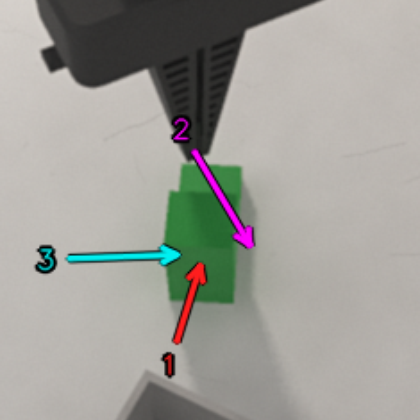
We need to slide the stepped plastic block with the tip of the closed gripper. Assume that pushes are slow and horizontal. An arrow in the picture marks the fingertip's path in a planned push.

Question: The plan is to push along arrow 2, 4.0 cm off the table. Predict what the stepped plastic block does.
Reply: It slides, and turns clockwise by about 35° (seen from above).
